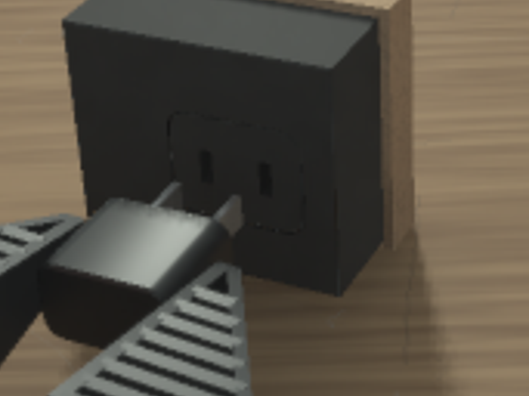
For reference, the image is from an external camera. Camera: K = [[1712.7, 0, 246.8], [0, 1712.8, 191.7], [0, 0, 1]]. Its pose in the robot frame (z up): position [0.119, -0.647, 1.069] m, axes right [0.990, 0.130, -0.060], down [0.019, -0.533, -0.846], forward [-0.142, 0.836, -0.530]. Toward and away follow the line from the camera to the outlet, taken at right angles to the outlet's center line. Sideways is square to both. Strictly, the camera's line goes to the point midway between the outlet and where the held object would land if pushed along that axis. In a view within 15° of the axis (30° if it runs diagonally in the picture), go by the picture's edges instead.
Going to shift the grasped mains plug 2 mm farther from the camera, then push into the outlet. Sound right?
Not yet. That move goes the wrong way. Shift the grasped mains plug 2 mm closer to the camera. Then push it straight in.
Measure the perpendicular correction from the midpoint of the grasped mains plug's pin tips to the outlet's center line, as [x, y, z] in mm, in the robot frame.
[1.4, -0.5, 1.8]
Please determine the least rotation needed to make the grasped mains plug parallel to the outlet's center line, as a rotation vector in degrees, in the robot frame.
[0, 0, 0]
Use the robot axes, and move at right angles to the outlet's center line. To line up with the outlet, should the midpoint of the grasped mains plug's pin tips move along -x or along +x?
+x
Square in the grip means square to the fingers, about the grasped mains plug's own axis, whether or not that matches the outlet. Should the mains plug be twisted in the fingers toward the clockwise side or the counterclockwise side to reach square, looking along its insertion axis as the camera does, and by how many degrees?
the clockwise side, 5 degrees
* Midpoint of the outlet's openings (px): (235, 173)
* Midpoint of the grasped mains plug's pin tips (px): (209, 202)
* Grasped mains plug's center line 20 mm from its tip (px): (157, 257)
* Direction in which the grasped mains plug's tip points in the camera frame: [0.45, -0.50, 0.74]
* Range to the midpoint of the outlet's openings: 32.7 cm
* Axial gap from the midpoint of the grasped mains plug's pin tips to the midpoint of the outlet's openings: 8 mm
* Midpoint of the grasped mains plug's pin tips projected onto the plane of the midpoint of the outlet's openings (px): (229, 180)
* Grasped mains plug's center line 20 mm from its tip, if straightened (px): (157, 257)
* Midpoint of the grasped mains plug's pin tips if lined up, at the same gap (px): (215, 195)
